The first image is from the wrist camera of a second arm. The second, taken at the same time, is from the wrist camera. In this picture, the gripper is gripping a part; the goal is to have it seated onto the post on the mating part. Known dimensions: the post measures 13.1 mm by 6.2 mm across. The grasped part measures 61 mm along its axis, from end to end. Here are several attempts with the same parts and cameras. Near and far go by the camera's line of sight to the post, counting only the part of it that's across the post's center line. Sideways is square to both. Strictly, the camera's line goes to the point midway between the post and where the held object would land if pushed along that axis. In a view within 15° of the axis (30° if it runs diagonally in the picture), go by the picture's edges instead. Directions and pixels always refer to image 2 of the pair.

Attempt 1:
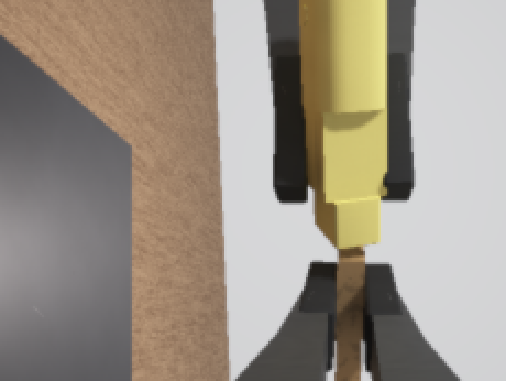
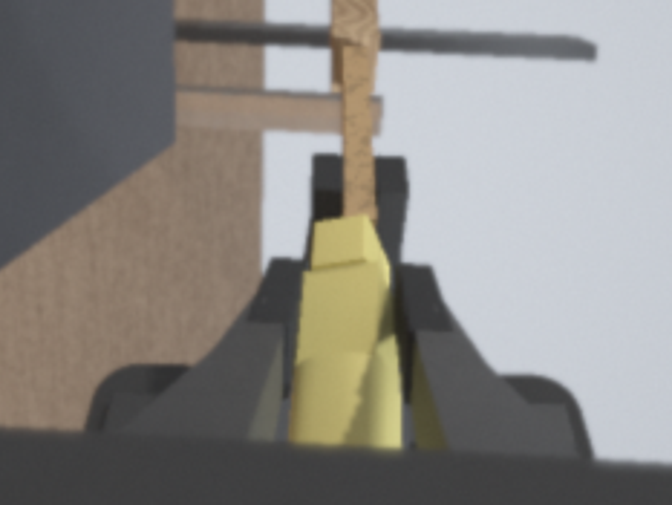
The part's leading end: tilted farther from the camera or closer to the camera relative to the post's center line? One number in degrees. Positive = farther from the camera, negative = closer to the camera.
-1
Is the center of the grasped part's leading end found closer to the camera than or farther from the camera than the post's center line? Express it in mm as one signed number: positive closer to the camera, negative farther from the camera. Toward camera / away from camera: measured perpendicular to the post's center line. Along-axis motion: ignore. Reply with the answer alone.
2.2
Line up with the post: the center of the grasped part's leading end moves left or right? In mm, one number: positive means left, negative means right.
-1.2
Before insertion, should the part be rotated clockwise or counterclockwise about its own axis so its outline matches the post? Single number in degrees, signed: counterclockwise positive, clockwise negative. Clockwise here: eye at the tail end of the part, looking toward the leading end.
-20
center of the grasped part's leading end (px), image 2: (353, 245)
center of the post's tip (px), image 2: (358, 239)
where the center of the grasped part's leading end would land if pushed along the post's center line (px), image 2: (352, 233)

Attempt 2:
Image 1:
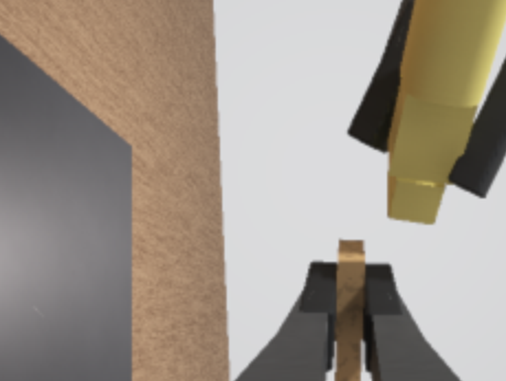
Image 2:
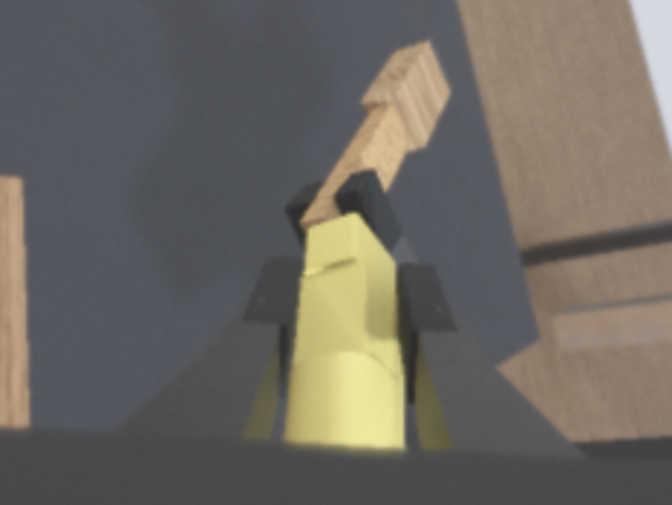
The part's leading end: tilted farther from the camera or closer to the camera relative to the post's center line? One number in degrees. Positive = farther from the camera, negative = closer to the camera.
-8
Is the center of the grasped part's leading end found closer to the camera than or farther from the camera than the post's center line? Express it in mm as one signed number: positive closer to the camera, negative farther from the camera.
13.0
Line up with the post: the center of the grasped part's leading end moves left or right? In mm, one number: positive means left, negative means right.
5.4
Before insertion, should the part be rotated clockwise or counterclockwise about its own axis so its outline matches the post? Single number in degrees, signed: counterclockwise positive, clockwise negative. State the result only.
1
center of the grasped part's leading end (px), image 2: (352, 245)
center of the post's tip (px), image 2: (324, 243)
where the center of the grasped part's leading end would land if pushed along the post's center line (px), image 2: (368, 214)

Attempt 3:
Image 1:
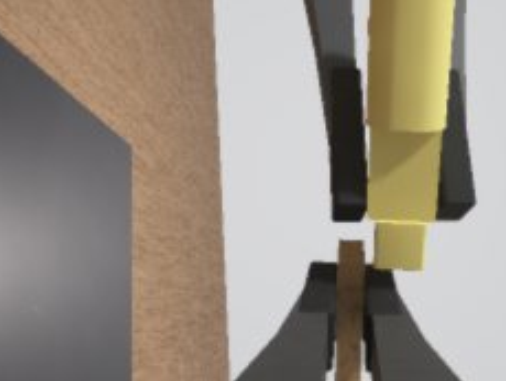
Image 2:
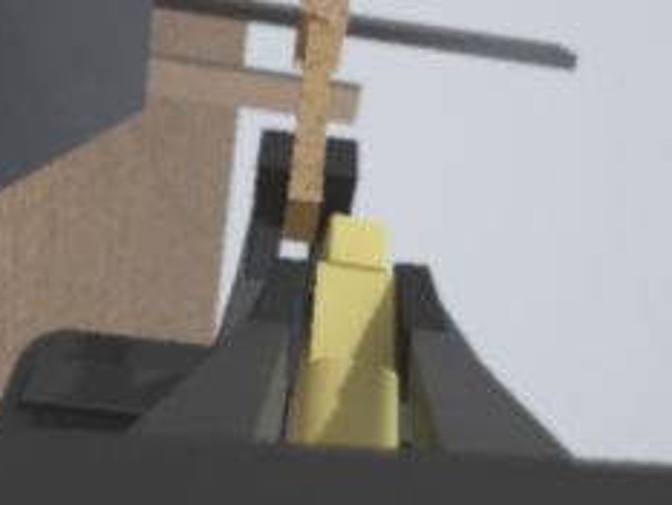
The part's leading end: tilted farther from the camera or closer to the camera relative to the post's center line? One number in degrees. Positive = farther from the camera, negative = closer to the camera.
-2
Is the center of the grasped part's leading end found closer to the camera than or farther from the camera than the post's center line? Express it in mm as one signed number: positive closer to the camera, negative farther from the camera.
-4.6
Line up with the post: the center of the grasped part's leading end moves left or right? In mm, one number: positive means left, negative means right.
10.1
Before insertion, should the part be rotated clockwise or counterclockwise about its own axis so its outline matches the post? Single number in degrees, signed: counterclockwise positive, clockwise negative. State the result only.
3
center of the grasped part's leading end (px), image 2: (350, 244)
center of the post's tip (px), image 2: (301, 221)
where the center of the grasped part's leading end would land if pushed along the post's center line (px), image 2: (350, 240)

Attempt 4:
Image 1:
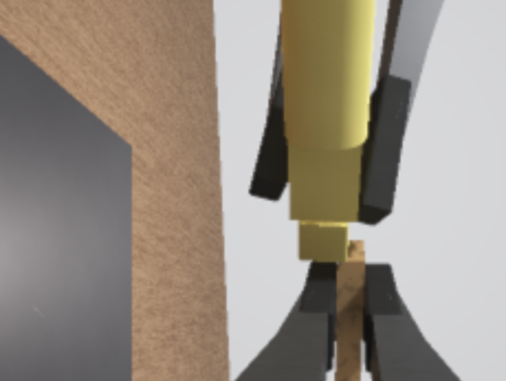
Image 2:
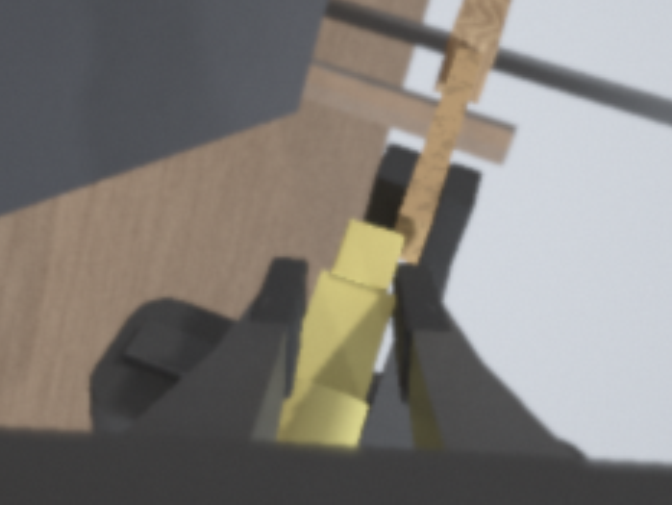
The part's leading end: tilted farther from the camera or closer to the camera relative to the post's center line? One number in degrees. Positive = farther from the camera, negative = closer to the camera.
-21
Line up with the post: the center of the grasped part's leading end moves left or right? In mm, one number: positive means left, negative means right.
-6.2
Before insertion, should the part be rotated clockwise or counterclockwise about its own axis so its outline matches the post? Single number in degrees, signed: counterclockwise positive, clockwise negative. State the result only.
1
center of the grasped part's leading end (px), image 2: (374, 241)
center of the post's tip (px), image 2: (408, 240)
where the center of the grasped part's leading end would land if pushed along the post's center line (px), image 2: (378, 230)
